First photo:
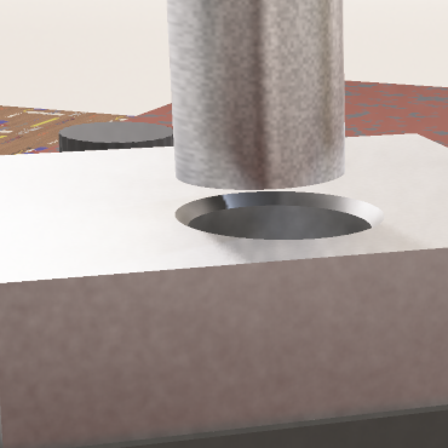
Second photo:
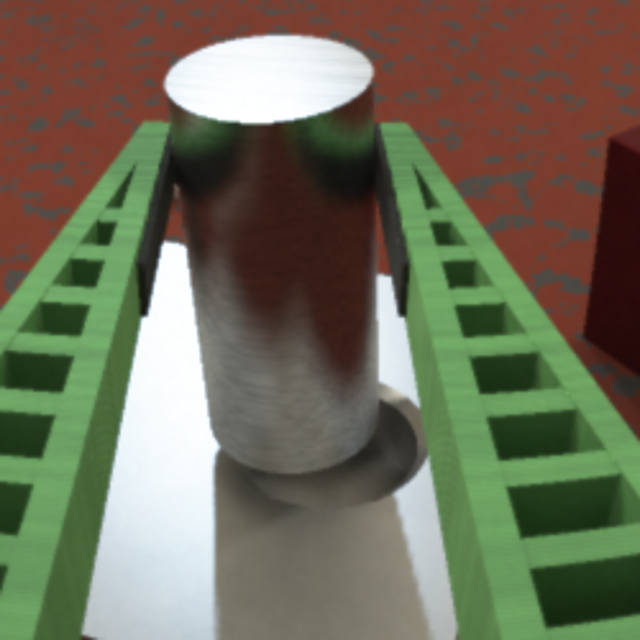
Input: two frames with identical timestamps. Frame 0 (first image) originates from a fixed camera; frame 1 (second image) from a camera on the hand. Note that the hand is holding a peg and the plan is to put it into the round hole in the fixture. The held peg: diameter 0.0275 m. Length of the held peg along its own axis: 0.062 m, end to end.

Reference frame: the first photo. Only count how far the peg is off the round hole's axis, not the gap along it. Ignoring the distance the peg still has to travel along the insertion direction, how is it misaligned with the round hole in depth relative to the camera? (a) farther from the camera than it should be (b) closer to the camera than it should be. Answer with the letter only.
a

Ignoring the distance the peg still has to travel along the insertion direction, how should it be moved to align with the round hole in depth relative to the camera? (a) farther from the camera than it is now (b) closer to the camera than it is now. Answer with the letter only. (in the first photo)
b

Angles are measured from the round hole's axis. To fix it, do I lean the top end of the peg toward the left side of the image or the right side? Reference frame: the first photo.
Right side

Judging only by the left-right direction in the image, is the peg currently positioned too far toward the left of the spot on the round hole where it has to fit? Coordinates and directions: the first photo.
Yes

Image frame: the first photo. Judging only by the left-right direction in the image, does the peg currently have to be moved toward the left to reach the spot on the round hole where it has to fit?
No
